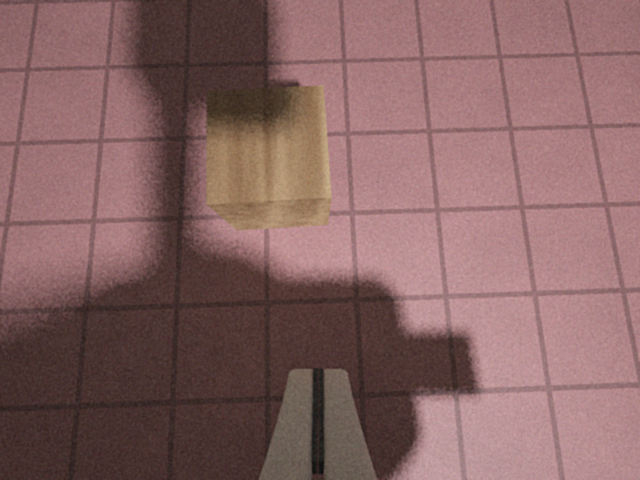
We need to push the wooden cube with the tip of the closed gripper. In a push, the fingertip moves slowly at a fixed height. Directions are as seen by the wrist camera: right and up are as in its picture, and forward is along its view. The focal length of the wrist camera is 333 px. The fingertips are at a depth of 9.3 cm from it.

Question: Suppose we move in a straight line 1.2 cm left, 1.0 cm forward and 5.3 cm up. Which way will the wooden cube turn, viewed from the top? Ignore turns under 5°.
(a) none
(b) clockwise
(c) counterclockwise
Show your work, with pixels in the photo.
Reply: The push goes from [318, 373] to [278, 189].
In the photo, it goes mostly up.
The center of mass is at [274, 166].
The push's line passes through the center of mass.
Pushing up, through the center of mass, slides it with almost no turn.
Answer: a
